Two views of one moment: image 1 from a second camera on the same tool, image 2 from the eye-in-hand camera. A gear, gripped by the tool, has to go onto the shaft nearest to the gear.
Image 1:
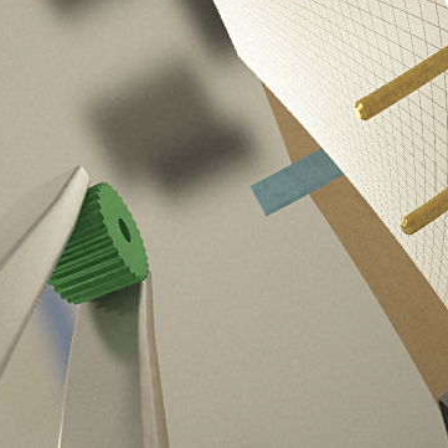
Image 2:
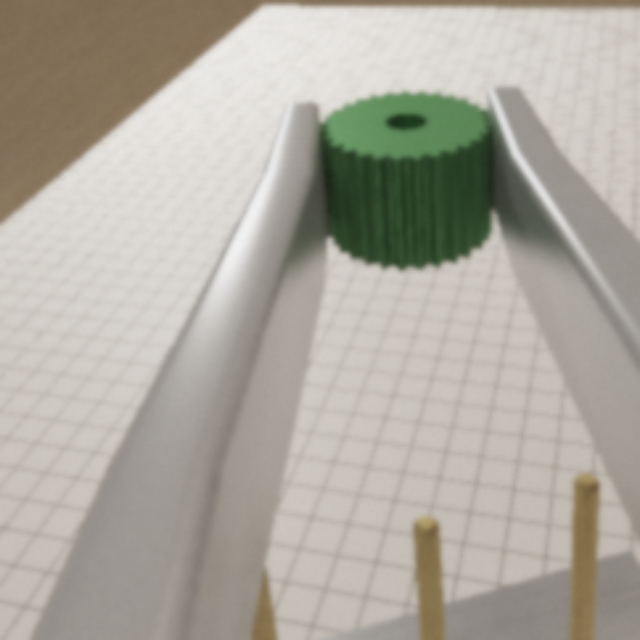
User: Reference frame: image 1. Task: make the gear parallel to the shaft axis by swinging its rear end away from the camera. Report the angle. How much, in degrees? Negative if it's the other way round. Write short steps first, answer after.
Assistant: If it were straight, the gear would be seen about 106° from end-on
It's seen about 106° from end-on
Its rear end leans 106 - 106 = 0°
Answer: 0
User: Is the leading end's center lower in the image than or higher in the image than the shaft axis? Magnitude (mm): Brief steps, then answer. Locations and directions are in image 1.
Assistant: Leading end at (124, 230), shaft at (357, 113)
Gap along the axis ≈ 71.8 mm
Pushed straight on, it lands at (355, 111)
Its miss has a component of 3.3 px up in the image
Scale that way ≈ 3.64 px/mm
Offset = 3.3 / 3.64 = 0.9 mm
Answer: Higher, 0.9 mm
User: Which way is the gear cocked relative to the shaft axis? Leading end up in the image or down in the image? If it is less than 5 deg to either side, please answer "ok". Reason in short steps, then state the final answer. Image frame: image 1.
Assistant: Leading end at (124, 230)
20 mm back along its center line: (64, 255)
If it were straight, that would be at (65, 256)
The difference has a component of 1.2 px up in the image
At about 3.39 px/mm, that's 1.2 / 3.39 = 0.4 mm
Its rear end leans asin(0.4 / 20) = 1° that way, so its leading end points down in the image
Answer: ok
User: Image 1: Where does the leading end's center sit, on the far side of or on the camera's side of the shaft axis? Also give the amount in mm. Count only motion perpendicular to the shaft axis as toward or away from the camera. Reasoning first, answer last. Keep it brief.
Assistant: Image 1: leading end at (124, 230), shaft at (357, 113)
Image 2: leading end at (410, 227), shaft at (425, 522)
Let g be the gap along the axis, d the offset away from image 1's camera, and s the offset downward in image 1
s ≈ -0.9 mm
In image 1 it looks 68.0 mm out along the axis: 0.94 g + 0.33 d = 68.0
In image 2 it looks 0.4 mm across the axis (right is positive): -0.46 d - 0.89 s = 0.4
Solving: g = 72.0 mm, d = 0.9 mm
Answer: Far side, 0.9 mm
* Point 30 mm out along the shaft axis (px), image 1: (263, 165)
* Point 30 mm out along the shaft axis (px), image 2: (419, 411)
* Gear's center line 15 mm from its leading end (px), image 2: (407, 153)
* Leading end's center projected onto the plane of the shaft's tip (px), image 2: (427, 517)
